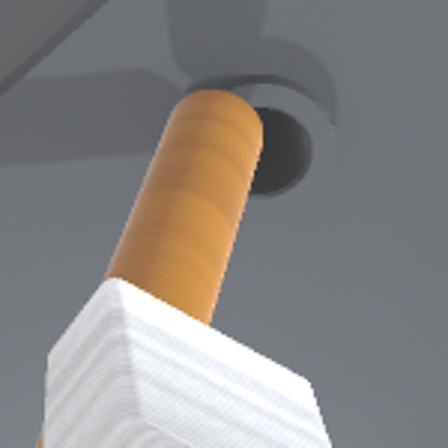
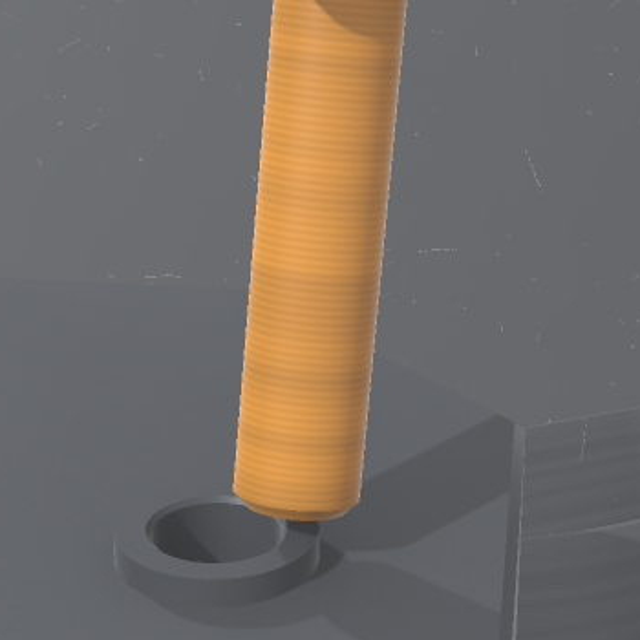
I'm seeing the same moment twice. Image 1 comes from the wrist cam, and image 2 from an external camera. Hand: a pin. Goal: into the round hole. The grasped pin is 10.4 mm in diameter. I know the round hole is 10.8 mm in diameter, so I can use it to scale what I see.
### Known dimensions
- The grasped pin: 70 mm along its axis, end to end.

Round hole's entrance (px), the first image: (259, 153)
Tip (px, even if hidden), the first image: (217, 125)
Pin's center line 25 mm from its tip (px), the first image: (169, 263)
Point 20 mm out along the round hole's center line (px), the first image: (272, 244)
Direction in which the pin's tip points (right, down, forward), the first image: [0.24, -0.52, 0.82]
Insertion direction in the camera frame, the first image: [0.03, -0.43, 0.90]
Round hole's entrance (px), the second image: (216, 528)
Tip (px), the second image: (295, 507)
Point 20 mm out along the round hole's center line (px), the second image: (212, 306)
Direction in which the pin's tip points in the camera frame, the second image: [-0.10, 0.96, 0.24]
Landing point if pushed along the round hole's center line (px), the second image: (295, 529)
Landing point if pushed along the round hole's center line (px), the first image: (217, 117)
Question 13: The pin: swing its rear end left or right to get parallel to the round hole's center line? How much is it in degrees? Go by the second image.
Left, 5 deg
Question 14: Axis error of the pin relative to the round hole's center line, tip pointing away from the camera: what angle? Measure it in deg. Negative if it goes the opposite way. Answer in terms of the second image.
-13
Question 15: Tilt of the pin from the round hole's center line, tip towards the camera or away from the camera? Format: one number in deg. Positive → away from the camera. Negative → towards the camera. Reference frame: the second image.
-13
